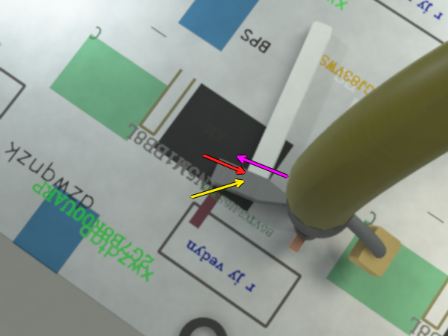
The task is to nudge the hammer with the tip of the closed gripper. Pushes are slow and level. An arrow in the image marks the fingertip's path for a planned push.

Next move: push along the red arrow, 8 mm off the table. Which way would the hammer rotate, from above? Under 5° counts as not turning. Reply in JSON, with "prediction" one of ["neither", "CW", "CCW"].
{"prediction": "neither"}

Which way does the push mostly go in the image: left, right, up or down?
right

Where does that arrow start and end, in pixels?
From [204, 155] to [243, 172]
